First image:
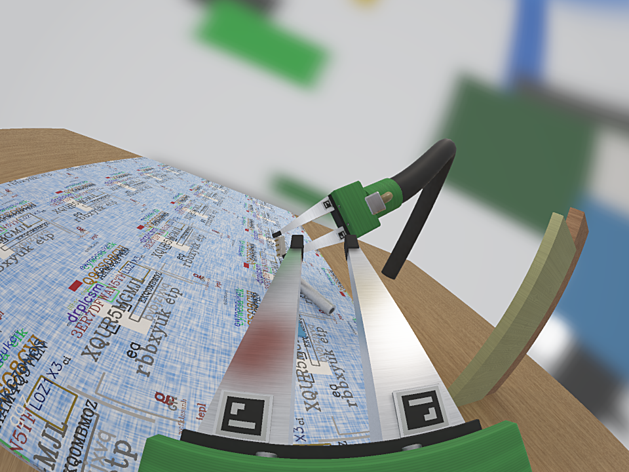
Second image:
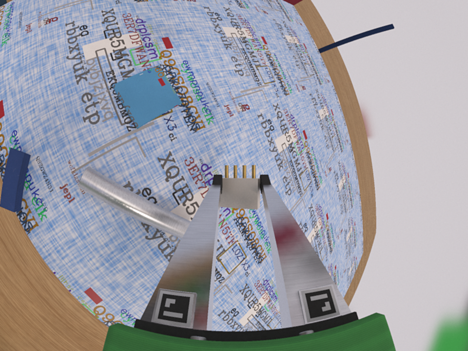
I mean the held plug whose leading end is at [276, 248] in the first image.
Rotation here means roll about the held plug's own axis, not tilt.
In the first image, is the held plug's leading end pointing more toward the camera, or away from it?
toward
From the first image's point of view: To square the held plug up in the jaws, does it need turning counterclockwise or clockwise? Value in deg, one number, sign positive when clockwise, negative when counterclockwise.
-20.4
